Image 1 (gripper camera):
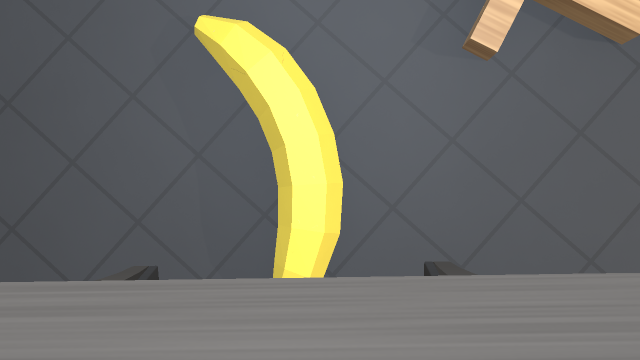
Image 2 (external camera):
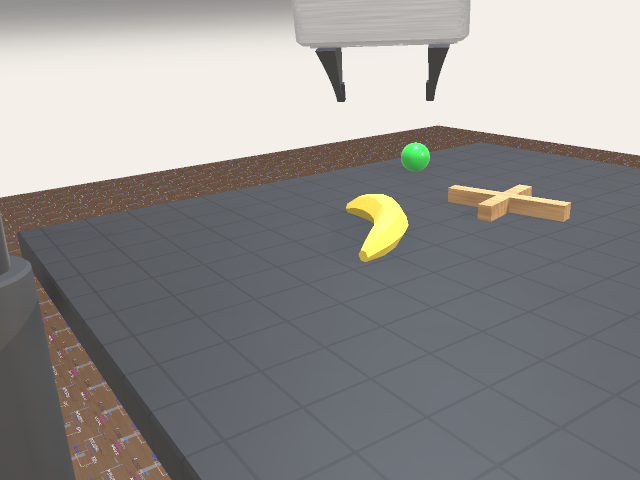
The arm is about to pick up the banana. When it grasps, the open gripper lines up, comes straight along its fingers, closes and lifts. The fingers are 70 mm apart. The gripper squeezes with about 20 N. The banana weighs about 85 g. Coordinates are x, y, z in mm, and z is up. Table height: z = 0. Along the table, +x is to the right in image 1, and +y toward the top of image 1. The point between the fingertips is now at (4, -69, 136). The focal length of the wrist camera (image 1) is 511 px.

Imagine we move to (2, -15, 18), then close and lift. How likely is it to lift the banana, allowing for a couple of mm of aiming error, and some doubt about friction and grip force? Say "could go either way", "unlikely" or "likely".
could go either way
